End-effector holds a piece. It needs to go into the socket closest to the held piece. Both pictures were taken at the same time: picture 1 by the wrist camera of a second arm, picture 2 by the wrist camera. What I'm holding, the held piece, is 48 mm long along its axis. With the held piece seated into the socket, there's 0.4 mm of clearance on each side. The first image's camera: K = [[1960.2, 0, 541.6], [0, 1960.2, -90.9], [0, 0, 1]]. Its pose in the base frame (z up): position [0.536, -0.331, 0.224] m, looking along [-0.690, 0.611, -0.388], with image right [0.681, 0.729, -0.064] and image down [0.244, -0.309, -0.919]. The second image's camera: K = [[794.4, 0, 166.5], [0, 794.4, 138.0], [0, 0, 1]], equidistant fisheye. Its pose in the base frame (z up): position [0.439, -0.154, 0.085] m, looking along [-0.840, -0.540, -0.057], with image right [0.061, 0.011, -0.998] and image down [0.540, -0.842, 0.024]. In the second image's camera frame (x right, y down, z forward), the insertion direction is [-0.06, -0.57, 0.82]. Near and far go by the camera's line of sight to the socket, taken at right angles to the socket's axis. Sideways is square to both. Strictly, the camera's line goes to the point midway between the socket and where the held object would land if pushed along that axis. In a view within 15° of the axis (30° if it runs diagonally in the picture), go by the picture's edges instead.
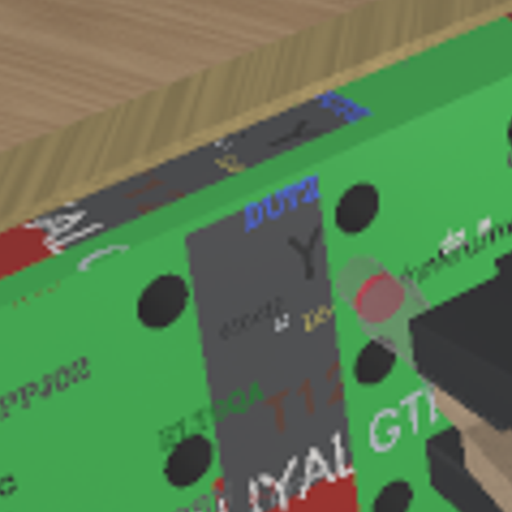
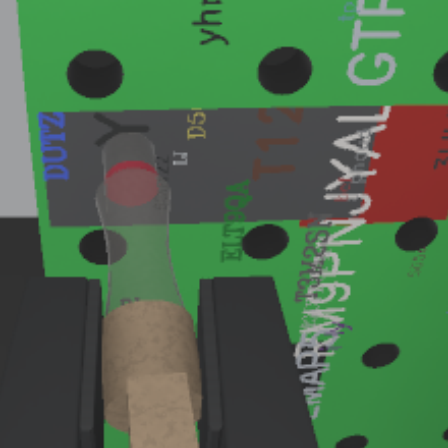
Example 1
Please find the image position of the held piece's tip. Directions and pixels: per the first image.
[356, 276]
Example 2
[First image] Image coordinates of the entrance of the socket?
[357, 208]
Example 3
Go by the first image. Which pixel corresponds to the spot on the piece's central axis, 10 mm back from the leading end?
[396, 314]
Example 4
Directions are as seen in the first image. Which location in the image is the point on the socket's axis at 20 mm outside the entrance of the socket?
[450, 266]
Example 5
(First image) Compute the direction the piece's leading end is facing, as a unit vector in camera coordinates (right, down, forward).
[-0.57, -0.33, 0.76]
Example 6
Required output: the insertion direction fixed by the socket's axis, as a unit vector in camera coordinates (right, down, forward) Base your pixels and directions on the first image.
[-0.65, -0.26, 0.71]
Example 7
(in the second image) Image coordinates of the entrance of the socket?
[95, 74]
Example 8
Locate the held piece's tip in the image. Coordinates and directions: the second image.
[128, 150]
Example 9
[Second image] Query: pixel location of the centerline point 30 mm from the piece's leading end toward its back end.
[149, 356]
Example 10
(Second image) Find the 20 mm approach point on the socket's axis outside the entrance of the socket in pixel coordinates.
[92, 169]
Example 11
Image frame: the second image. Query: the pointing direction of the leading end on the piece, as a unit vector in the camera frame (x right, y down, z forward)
[-0.10, -0.66, 0.75]
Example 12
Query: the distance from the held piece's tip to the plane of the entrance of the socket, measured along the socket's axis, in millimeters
8 mm
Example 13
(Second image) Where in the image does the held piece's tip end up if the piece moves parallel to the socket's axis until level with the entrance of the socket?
[127, 115]
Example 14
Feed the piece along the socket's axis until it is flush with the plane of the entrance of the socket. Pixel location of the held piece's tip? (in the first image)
[321, 253]
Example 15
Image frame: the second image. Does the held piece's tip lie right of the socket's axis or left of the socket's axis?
right
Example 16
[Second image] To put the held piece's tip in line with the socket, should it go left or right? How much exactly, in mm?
left, 4 mm
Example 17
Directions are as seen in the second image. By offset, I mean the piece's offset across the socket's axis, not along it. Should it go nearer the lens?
Yes
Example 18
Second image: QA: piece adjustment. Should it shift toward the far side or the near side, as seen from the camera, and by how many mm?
Near side, 6 mm
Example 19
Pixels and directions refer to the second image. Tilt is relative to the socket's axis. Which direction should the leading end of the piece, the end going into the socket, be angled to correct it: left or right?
right
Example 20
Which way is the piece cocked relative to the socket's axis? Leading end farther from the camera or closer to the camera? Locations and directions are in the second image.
closer
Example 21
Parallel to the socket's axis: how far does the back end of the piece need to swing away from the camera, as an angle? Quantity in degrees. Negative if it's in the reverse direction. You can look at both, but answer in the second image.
-6
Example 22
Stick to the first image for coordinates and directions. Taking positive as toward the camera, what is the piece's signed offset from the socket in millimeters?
+1 mm
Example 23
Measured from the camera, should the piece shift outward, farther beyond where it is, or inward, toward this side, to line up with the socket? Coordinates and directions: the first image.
Outward
